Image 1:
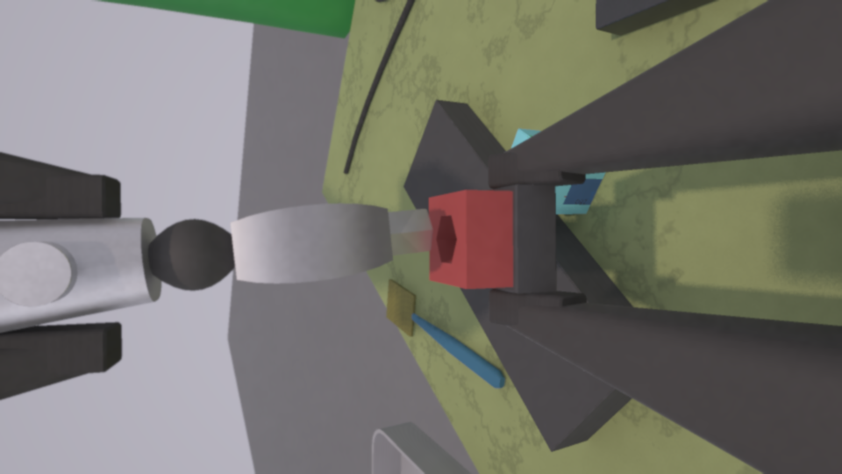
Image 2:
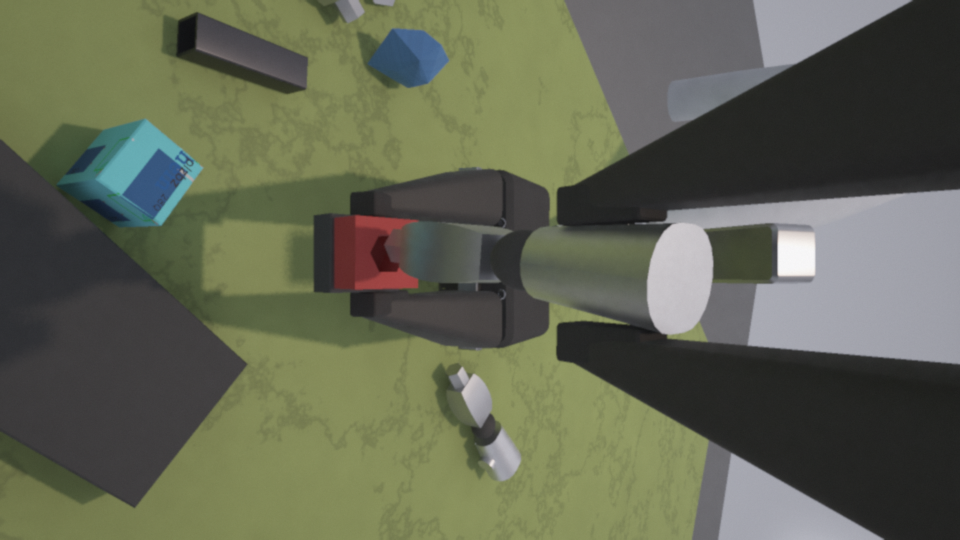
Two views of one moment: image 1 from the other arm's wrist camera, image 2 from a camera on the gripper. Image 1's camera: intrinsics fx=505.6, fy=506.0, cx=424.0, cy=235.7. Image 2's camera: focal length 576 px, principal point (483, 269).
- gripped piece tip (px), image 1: (425, 229)
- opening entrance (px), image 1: (446, 239)
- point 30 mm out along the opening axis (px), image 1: (329, 240)
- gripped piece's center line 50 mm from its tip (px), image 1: (213, 252)
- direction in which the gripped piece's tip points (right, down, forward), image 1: [0.94, -0.11, 0.33]
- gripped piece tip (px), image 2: (399, 245)
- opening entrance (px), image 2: (388, 253)
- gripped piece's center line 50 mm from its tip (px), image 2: (513, 258)
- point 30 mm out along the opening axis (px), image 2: (448, 251)
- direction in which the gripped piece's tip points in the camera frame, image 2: [-0.70, -0.10, 0.71]
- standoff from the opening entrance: 5.8 mm
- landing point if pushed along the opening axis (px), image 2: (388, 245)
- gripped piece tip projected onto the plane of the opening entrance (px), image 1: (446, 229)
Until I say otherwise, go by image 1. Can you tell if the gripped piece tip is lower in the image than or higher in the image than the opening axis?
higher
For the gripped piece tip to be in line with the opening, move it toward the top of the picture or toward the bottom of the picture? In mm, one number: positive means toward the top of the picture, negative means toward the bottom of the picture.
-2.4
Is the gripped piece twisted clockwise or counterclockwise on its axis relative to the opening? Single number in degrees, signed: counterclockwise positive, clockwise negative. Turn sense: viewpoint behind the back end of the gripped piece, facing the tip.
0
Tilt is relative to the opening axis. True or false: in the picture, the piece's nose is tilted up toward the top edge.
True
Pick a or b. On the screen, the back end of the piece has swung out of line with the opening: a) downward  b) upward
a
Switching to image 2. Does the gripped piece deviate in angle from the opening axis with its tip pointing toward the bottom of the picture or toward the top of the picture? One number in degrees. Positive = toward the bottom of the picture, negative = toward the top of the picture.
-6
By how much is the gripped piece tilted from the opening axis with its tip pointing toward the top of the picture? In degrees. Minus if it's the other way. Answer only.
6
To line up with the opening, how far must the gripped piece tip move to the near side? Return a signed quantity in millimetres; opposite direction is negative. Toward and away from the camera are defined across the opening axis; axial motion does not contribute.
0.2
